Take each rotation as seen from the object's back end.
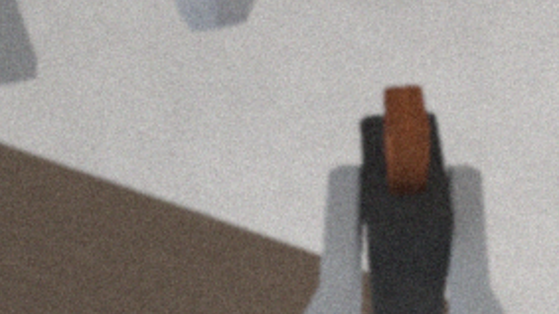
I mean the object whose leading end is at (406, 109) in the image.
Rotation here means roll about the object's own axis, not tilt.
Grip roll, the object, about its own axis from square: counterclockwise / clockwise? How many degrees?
6 degrees clockwise
